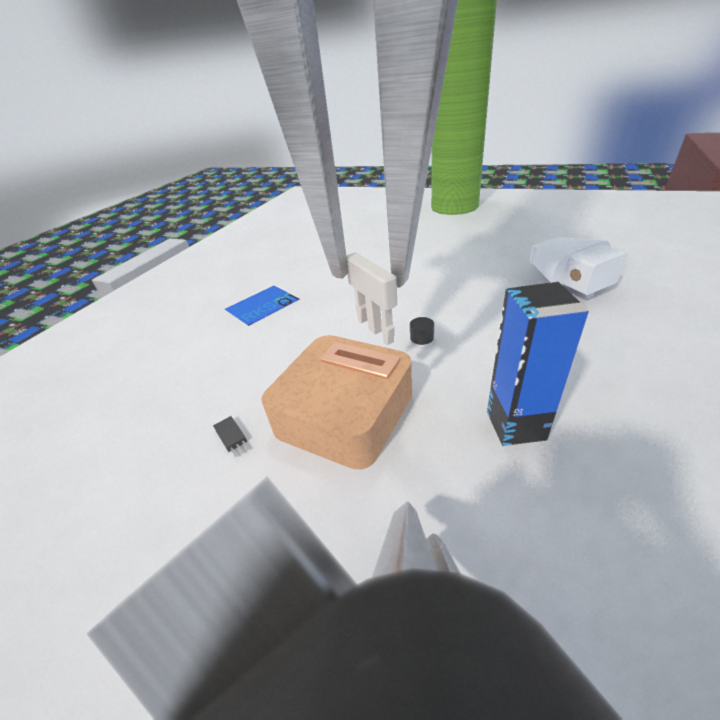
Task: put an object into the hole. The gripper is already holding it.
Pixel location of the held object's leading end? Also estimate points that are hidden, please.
(375, 331)
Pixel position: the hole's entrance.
(359, 357)
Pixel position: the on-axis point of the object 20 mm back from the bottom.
(372, 297)
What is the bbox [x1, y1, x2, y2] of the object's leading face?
[358, 318, 394, 345]
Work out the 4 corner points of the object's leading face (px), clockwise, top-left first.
(358, 321), (365, 318), (394, 342), (386, 345)
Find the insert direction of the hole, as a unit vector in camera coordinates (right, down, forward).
[0.10, 0.77, 0.63]
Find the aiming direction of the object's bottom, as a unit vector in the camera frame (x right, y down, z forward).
[0.11, 0.76, 0.64]
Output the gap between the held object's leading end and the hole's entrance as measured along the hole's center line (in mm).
22.9
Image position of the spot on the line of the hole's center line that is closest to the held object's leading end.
(354, 324)
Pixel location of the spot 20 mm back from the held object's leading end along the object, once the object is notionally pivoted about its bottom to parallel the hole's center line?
(372, 296)
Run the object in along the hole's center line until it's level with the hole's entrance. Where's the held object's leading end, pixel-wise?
(378, 365)
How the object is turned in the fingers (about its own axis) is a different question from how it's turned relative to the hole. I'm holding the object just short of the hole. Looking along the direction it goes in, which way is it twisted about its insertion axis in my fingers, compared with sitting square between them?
Clockwise
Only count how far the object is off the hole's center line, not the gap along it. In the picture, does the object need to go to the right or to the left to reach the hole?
It needs to go to the left.
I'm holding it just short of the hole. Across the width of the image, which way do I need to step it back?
To the left.
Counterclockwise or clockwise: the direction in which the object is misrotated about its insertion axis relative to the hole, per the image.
clockwise
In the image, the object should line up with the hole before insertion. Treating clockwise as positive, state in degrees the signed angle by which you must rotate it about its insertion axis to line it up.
-31°
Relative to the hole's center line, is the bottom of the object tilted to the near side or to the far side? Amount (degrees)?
1 deg to the far side
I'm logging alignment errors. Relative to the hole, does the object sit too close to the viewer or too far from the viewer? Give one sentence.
It sits too close to the viewer.
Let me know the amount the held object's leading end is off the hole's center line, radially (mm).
13.4
